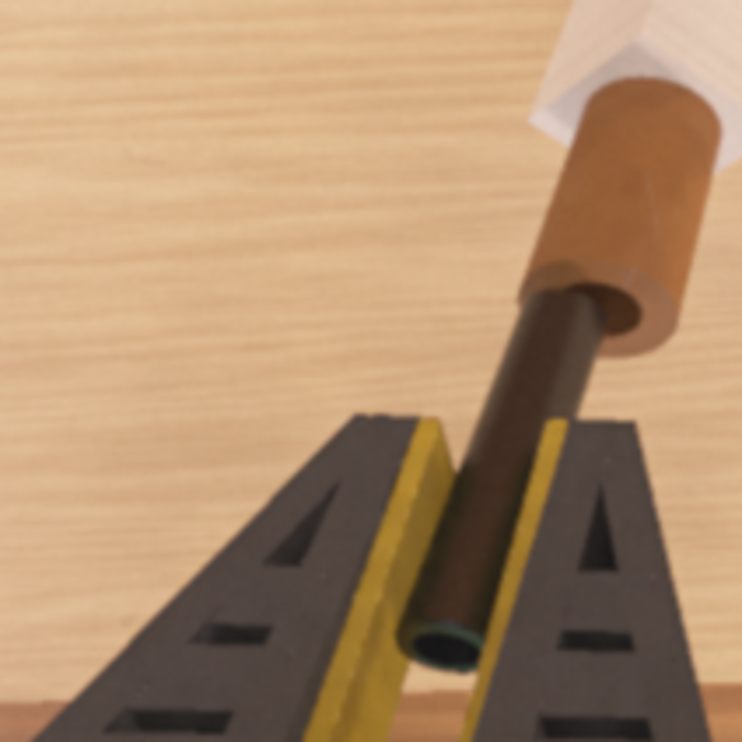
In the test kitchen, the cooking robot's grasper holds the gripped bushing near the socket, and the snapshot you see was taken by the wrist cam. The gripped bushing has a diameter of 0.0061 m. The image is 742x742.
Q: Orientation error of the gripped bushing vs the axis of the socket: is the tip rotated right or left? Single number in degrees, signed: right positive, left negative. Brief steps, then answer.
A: Tip at [564, 317]
20 mm back along its center line: [453, 629]
If it were straight, that would be at [464, 630]
The difference has a component of 10.8 px left
At about 18.01 px/mm, that's 10.8 / 18.01 = 0.6 mm
Its back end leans asin(0.6 / 20) = 2° that way, so its tip points right
So: 2
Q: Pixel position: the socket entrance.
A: [598, 310]
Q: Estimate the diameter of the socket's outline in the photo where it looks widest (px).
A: 91
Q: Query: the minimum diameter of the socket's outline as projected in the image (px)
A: 54
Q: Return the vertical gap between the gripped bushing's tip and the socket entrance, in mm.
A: 1.5
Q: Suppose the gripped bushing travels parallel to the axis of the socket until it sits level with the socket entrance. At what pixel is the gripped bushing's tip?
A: [570, 297]
